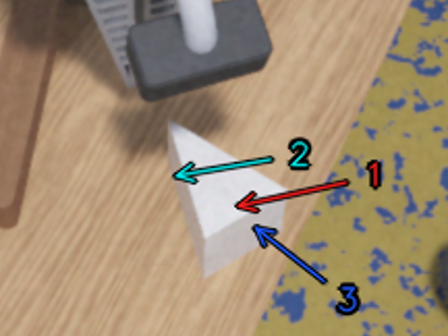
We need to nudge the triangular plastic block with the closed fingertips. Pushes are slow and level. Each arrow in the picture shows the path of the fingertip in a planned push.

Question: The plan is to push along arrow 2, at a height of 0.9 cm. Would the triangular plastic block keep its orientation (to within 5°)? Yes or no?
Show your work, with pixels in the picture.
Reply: The push goes from (270, 159) to (176, 175).
In the picture, it goes mostly left.
The center of mass is at (218, 203). Projected to the push's height, it's at (217, 214).
The push's line passes above the center of mass.
Pushing left, above the center of mass, turns it counterclockwise.
Answer: No
